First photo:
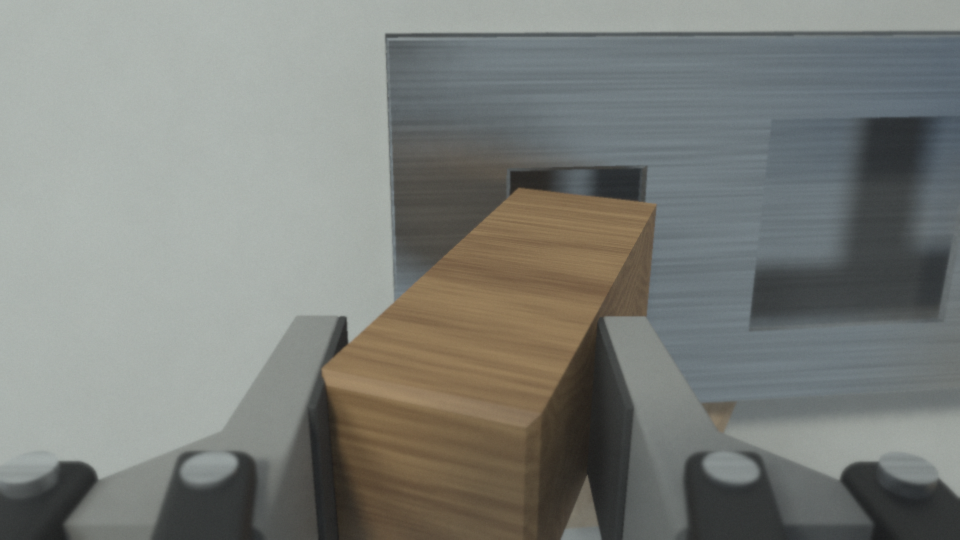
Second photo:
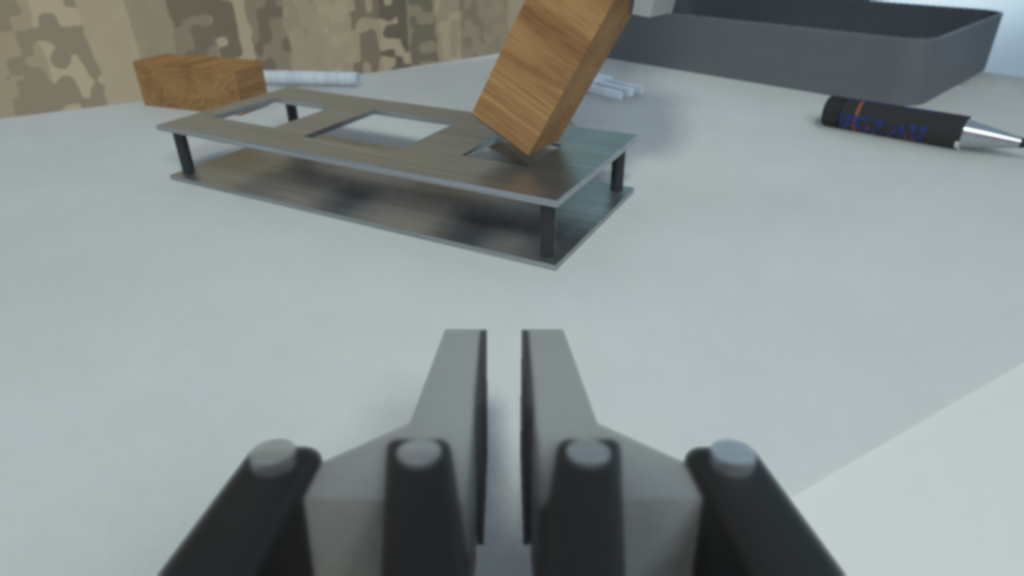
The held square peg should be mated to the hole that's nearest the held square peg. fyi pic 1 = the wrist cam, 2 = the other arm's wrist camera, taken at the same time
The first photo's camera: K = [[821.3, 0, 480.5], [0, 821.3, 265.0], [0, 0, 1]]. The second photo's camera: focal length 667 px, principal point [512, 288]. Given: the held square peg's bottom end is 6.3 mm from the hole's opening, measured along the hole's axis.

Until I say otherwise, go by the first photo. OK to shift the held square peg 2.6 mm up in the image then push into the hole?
No. Swing the held square peg's tail end 27 degrees right and 5 degrees up in the image, pivoting on its leading end. Then make that move, and slide it straight in.
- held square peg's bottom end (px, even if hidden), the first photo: [583, 258]
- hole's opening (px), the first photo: [575, 235]
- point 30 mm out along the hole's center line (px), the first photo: [619, 288]
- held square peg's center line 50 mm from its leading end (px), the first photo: [491, 394]
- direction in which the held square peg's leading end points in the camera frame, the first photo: [0.35, -0.37, 0.86]
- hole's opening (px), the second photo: [512, 149]
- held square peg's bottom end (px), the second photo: [515, 130]
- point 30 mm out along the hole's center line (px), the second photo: [511, 62]
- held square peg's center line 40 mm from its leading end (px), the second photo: [569, 27]
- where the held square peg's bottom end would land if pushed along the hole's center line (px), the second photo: [515, 147]
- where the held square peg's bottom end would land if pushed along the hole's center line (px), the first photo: [575, 248]
